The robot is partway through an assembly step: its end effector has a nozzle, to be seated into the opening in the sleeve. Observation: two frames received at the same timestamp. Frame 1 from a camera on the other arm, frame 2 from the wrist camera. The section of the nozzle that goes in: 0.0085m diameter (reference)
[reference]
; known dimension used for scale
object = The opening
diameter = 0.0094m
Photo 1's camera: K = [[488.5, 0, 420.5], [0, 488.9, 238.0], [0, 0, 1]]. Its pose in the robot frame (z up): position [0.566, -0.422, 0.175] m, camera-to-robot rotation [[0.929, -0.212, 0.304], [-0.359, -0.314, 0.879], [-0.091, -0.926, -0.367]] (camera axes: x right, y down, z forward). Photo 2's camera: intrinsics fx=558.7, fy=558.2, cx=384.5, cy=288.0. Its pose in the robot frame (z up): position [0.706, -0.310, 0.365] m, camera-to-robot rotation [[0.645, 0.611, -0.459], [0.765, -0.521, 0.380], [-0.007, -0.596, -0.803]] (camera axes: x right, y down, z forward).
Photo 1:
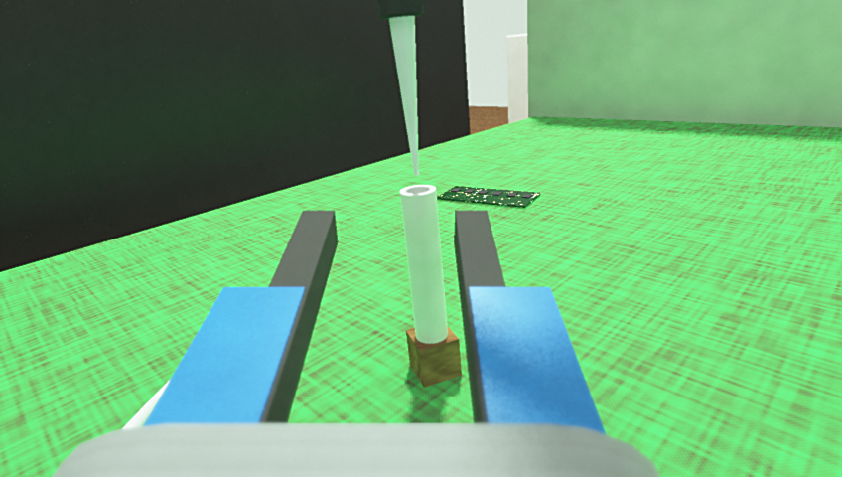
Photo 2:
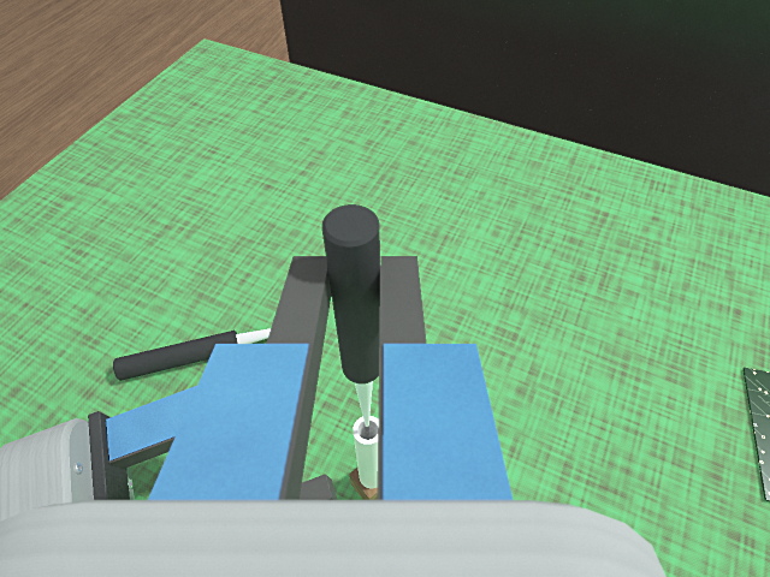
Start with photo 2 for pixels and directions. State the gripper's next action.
It's lined up and straight, so push it straight in.
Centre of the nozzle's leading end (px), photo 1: x=416, y=174
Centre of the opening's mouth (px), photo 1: x=417, y=189
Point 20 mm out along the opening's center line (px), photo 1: x=412, y=136
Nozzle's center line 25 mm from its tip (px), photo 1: x=410, y=105
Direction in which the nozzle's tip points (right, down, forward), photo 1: [0.09, 0.93, 0.37]
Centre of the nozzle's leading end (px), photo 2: x=367, y=424
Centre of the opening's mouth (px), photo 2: x=368, y=429
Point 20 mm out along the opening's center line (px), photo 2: x=366, y=411
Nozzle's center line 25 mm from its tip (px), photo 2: x=365, y=400
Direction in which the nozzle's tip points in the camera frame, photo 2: [0.01, 0.59, 0.80]
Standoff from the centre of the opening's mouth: 6 mm
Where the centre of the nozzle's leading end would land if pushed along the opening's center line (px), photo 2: x=367, y=430
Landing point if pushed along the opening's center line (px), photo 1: x=418, y=190
